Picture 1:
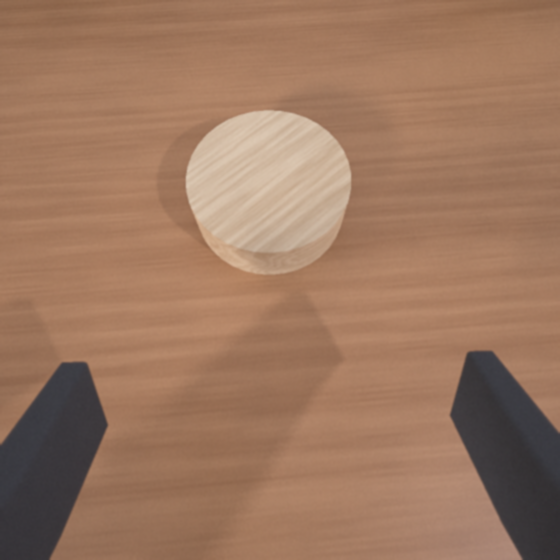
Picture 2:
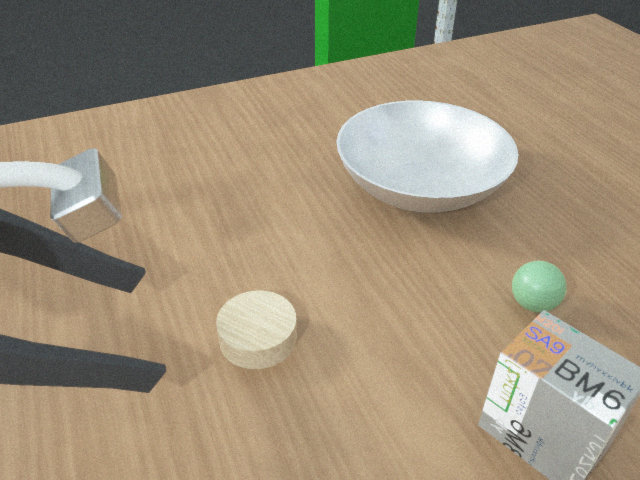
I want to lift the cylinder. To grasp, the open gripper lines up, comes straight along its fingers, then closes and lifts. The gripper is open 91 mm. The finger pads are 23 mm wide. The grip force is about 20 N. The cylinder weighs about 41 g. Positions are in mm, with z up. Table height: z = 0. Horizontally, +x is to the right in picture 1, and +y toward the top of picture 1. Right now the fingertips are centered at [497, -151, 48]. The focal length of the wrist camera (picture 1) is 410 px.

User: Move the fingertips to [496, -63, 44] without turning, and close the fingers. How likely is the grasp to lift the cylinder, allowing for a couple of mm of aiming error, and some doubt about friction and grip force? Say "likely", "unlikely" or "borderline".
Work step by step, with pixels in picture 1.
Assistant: Open fingertips: [140, 125] and [412, 119]
Their height above the table: 44 mm
Way in: clear.
Between the pads: nothing. They close 16 mm to the side of it.
Answer: unlikely
